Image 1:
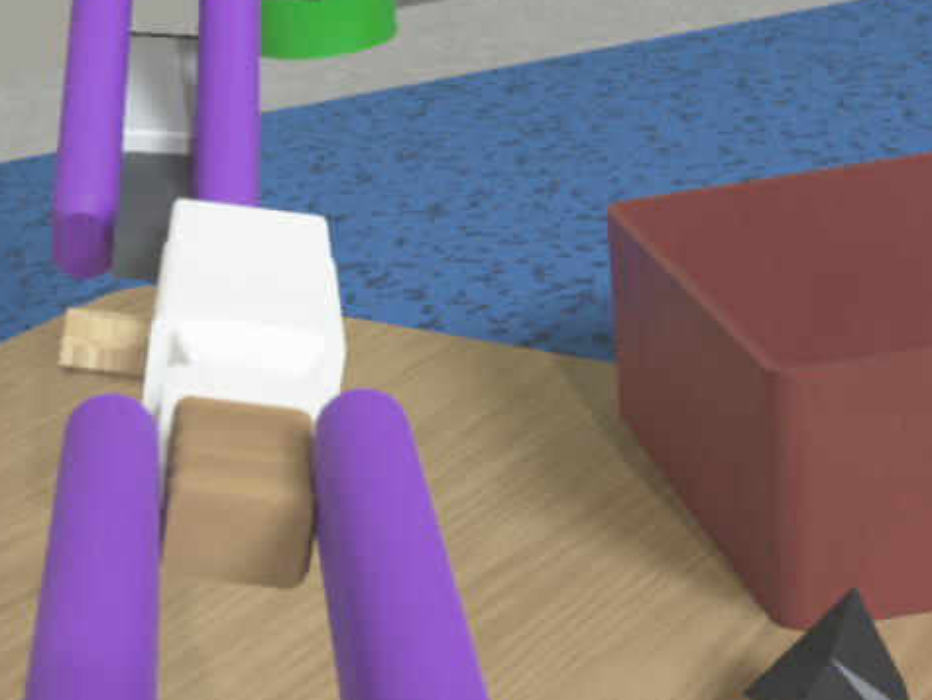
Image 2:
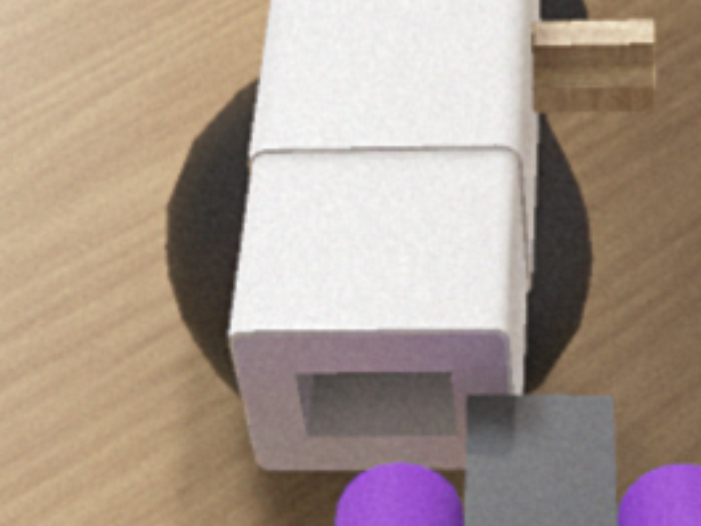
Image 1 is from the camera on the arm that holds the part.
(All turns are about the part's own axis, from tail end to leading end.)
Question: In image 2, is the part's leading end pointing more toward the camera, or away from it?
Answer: Toward
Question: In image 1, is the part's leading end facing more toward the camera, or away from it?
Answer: Away
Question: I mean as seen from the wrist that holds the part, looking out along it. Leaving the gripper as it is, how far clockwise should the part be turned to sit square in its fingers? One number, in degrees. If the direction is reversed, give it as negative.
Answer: -8
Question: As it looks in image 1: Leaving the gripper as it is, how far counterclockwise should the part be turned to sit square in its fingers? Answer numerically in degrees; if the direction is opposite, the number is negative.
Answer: +8
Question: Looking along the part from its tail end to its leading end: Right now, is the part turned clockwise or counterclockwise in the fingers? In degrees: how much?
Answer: 8° clockwise
